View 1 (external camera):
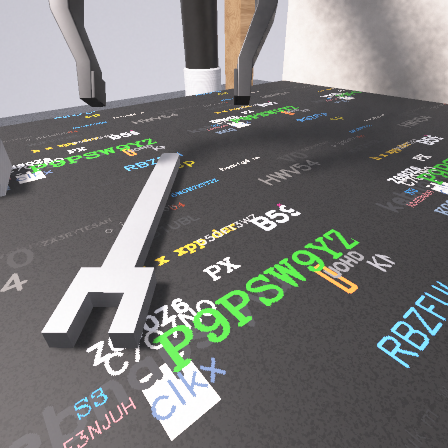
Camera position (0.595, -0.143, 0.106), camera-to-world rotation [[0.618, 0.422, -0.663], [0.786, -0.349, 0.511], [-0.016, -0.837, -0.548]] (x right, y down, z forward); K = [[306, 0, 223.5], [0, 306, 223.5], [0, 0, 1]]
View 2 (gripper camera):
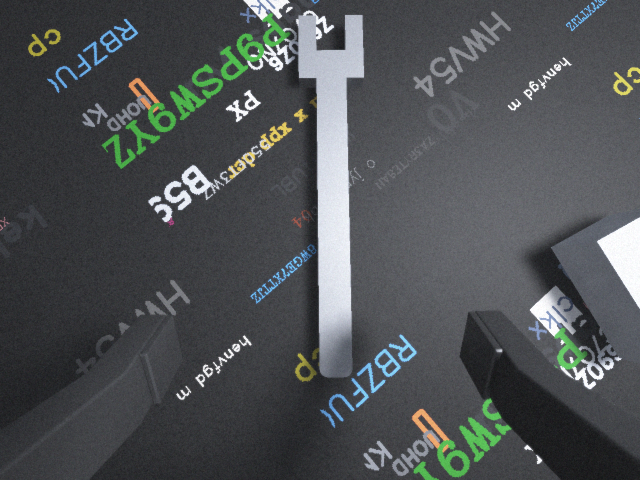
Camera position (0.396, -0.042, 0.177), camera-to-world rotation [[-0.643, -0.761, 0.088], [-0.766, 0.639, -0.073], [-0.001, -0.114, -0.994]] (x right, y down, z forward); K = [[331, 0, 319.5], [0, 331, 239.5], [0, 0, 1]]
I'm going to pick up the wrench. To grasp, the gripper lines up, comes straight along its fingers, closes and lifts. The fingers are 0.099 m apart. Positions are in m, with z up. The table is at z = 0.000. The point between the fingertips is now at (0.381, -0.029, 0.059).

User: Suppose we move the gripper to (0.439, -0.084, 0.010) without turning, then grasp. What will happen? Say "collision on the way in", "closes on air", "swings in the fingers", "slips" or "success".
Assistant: success

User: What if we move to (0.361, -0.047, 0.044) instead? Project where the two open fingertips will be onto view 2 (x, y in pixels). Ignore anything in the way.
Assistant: (259, 340) and (513, 337)

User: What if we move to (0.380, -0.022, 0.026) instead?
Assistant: (196, 336) and (419, 333)

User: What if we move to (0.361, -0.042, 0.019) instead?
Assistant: (262, 336) and (474, 333)

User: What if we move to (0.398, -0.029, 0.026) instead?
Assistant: (186, 293) and (405, 291)

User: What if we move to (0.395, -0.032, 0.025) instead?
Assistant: (196, 294) and (414, 292)

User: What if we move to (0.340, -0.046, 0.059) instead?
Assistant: (289, 400) and (580, 396)

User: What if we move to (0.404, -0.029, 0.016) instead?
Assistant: (186, 283) and (391, 280)
